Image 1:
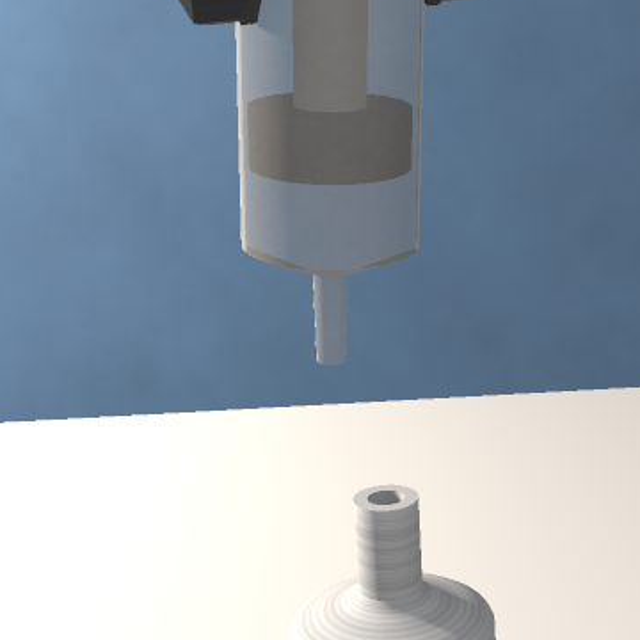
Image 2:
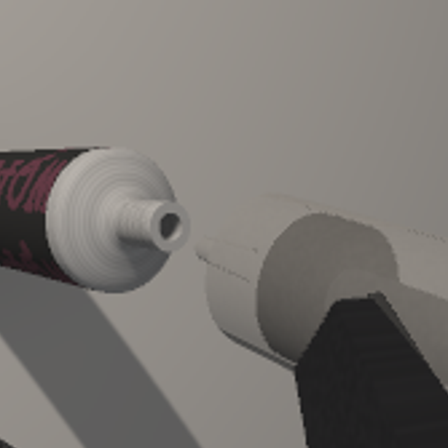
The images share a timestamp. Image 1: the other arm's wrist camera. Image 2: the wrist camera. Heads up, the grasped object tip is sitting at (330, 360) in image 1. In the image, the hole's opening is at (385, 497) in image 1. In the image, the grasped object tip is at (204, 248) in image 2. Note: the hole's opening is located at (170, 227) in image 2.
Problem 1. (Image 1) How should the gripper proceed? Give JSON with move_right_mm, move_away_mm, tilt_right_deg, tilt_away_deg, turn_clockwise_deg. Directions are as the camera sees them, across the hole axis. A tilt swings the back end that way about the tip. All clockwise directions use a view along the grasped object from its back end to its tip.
{"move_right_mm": 5.1, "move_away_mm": 4.3, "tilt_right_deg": -3, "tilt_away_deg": 6, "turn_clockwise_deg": 0}
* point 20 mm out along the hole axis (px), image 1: (376, 325)
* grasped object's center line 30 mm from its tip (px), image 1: (330, 73)
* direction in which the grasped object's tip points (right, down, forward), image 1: [-0.03, 0.95, 0.32]
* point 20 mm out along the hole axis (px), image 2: (254, 237)
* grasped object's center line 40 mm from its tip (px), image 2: (440, 339)
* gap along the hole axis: 17.7 mm
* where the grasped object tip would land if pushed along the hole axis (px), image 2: (133, 237)
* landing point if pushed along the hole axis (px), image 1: (340, 516)
